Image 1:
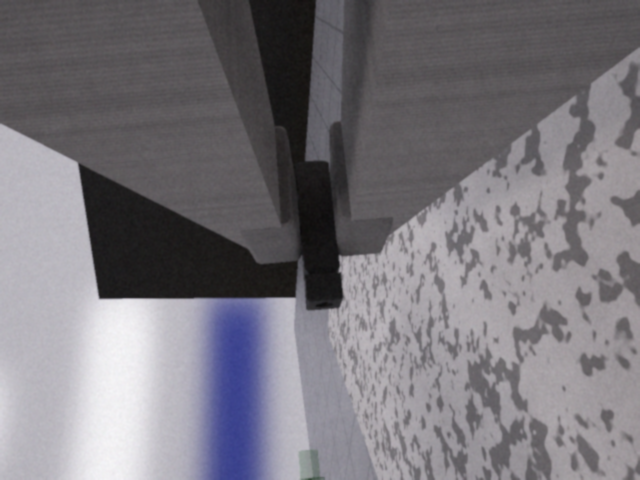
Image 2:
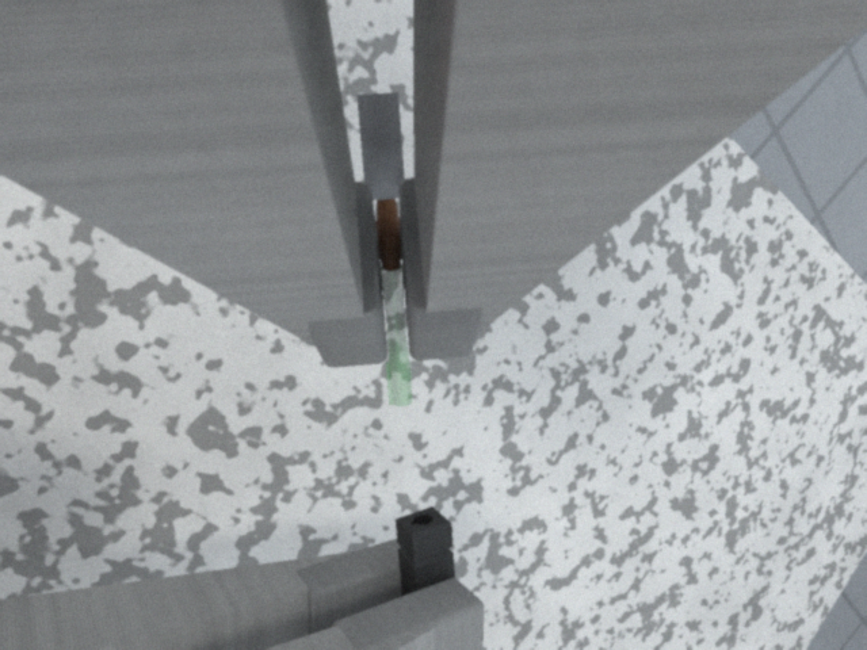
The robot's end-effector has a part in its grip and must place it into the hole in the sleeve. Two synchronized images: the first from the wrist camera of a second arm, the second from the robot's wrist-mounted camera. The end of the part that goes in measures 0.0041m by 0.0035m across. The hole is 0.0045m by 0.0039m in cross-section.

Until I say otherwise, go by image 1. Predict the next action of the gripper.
Roll the part 25 deg counterclockwise, as seen from its back end. Shift the part 5.7 mm right and 5.5 mm farther from the camera. Then push it straight in.
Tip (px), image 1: [307, 450]
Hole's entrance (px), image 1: [324, 305]
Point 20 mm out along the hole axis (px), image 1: [333, 403]
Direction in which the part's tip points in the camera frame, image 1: [-0.09, -0.92, 0.37]
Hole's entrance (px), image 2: [423, 519]
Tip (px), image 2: [402, 403]
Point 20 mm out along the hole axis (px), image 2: [416, 426]
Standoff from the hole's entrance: 27.9 mm
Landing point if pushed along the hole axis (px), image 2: [413, 542]
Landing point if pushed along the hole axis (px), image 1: [296, 301]
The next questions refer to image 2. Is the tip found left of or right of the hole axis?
Left
